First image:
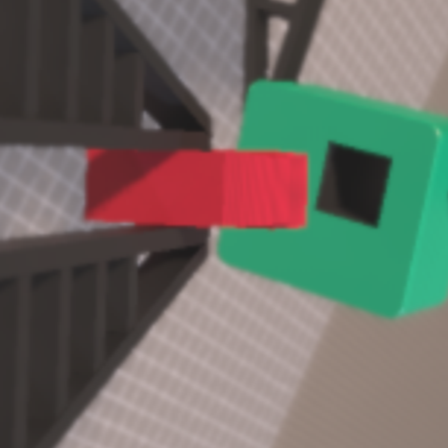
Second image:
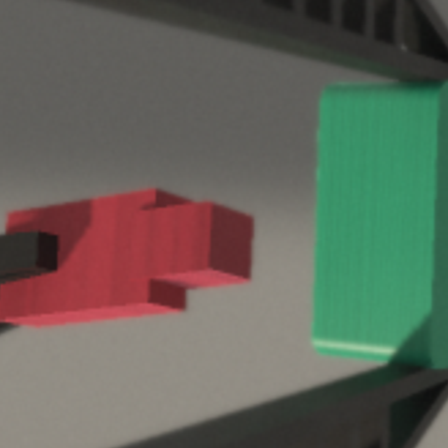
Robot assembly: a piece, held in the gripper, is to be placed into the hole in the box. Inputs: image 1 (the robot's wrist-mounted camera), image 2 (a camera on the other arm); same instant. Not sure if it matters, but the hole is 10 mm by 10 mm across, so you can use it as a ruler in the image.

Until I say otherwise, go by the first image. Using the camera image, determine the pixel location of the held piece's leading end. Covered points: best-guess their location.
(273, 189)
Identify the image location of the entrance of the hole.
(353, 184)
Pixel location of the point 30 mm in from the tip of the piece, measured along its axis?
(178, 187)
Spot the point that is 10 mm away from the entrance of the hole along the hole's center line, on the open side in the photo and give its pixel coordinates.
(320, 186)
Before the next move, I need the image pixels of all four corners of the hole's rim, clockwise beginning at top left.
(328, 140), (393, 157), (377, 229), (314, 210)
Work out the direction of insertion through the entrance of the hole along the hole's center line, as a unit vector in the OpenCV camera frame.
[0.51, 0.02, 0.86]
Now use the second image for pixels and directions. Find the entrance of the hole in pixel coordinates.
(372, 253)
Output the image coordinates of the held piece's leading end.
(232, 241)
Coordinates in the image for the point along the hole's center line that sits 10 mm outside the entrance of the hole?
(305, 249)
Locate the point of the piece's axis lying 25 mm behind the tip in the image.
(83, 261)
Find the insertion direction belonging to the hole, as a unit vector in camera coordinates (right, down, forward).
[0.86, 0.02, -0.51]
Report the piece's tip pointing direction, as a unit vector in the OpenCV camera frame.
[0.89, -0.13, -0.43]
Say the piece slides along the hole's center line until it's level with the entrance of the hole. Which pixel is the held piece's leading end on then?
(372, 250)
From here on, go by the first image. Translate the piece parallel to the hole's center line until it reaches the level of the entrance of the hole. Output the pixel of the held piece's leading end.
(350, 183)
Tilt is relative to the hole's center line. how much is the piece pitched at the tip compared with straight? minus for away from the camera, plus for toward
-10°
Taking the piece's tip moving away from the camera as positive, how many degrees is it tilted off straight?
10°
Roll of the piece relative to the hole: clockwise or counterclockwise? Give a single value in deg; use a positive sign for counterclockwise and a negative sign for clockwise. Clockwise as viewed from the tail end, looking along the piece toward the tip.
12
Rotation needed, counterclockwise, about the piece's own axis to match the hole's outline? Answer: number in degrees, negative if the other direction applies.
-12
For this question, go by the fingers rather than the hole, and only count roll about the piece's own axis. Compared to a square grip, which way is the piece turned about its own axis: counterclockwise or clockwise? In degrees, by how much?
0 deg
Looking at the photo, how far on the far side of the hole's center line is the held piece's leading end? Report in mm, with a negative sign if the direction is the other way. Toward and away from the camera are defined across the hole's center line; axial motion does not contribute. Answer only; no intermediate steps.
0
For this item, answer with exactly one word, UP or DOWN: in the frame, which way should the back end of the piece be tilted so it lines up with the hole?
DOWN
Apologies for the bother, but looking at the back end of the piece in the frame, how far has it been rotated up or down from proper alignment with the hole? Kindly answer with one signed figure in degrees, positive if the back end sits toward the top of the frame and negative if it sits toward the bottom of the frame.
+2°
